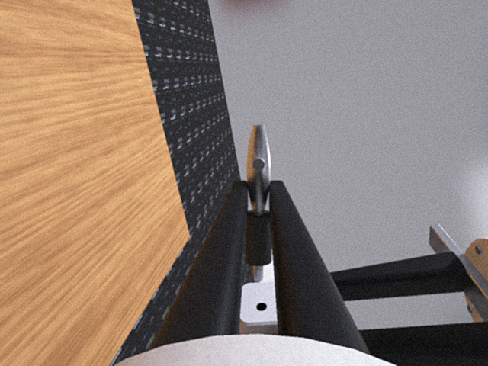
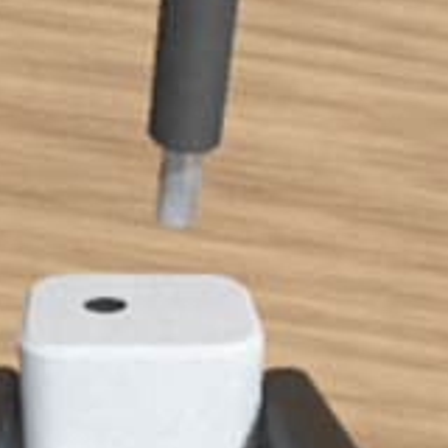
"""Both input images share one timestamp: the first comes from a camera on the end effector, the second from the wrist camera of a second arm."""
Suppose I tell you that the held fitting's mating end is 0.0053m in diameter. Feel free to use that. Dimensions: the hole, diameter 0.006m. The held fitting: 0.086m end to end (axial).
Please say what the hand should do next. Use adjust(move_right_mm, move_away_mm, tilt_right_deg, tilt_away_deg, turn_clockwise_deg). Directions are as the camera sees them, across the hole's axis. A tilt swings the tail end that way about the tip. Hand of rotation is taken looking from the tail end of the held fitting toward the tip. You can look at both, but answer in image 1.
adjust(-0.4, -9.0, -6, -4, 0)
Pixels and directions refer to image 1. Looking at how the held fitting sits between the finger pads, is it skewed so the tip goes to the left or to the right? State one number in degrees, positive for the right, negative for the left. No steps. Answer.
0
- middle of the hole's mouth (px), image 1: x=261, y=306
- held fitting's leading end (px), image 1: x=258, y=278
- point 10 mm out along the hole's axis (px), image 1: x=259, y=292
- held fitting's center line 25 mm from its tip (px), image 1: x=258, y=239
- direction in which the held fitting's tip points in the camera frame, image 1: [0.02, 0.93, 0.36]
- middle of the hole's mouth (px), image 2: x=105, y=305
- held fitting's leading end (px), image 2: x=174, y=219
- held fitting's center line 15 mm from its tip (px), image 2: x=187, y=107
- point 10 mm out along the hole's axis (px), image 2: x=105, y=233
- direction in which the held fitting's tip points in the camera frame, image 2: [-0.07, 0.86, 0.50]
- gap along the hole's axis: 11.7 mm
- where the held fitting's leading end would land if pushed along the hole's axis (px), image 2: x=173, y=303
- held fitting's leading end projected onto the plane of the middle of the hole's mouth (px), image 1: x=260, y=294
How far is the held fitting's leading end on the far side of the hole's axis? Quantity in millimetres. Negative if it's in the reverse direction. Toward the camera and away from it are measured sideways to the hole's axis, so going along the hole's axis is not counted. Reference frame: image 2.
0.8
